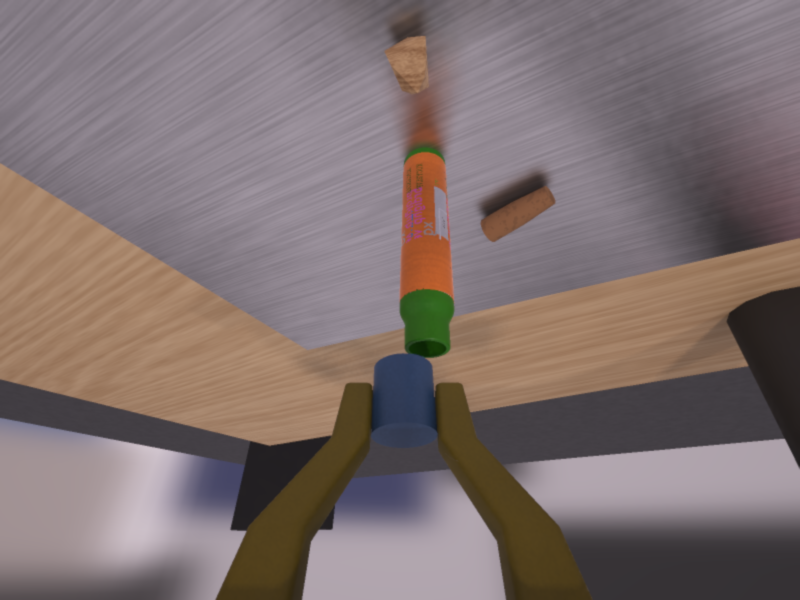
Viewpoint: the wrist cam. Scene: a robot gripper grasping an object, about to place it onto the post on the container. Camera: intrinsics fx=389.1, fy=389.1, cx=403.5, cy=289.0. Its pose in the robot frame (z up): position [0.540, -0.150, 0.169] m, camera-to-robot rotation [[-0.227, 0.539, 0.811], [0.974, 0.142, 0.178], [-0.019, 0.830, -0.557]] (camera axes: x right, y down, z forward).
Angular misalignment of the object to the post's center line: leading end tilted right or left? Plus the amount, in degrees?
left, 2°
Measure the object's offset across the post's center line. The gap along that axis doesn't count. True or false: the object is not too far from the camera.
True
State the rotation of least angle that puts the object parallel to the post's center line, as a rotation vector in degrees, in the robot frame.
[0, 8, 0]
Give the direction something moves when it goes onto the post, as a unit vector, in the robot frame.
[0.00, 0.00, -1.00]
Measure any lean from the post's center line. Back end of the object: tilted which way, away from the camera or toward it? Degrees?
Toward the camera, 8°
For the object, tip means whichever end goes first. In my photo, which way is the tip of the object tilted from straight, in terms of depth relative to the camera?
Away from the camera
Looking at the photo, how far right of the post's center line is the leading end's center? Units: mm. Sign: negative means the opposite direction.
-8.7
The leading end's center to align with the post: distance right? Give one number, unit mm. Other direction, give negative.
8.7
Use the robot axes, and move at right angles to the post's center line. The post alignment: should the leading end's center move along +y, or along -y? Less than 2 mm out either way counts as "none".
+y
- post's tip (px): (427, 349)
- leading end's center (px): (403, 368)
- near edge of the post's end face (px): (428, 338)
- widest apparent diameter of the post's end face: 46 px
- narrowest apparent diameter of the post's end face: 20 px
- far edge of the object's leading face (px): (404, 382)
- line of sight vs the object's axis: 60°
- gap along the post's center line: 10.5 mm
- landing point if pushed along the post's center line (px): (403, 341)
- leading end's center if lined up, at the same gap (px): (427, 375)
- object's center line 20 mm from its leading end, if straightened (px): (402, 427)
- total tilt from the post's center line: 8°
